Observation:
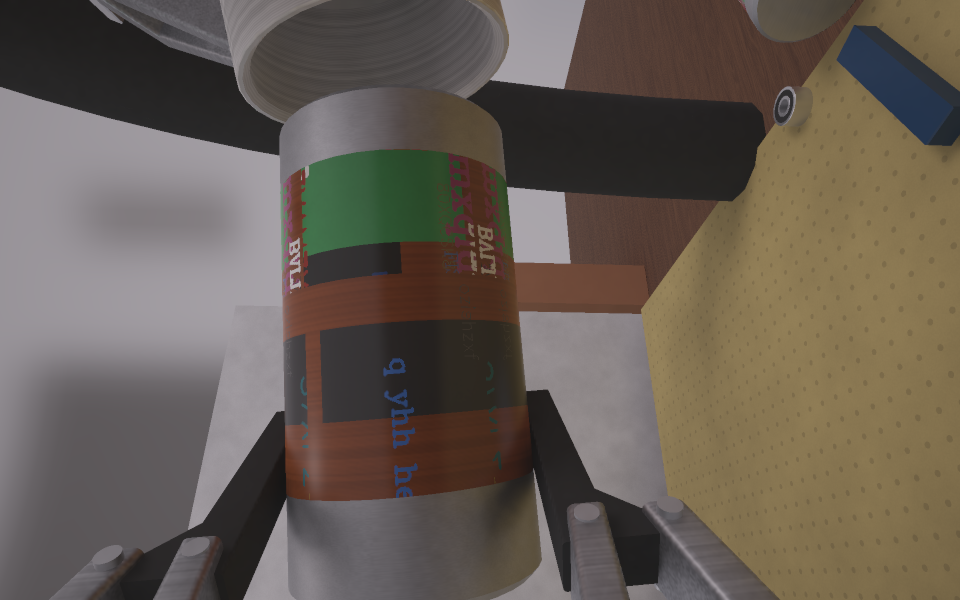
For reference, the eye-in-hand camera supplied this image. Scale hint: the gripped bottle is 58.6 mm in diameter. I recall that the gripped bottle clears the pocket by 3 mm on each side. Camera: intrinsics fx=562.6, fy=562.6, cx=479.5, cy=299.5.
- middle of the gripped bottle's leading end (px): (393, 140)
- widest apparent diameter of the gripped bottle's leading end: 205 px
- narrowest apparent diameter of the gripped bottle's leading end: 95 px
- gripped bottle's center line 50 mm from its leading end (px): (404, 322)
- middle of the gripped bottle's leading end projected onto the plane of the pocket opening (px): (380, 80)

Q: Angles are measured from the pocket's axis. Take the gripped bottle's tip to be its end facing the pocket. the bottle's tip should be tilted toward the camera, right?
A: yes

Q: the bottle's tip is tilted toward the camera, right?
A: no

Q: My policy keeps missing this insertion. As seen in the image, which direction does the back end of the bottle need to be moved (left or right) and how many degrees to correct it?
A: Right, 9 degrees

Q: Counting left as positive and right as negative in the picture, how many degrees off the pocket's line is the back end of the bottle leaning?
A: 9°

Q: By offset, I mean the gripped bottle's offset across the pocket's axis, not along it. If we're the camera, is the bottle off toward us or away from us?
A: away from us

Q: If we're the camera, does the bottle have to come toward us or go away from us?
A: toward us
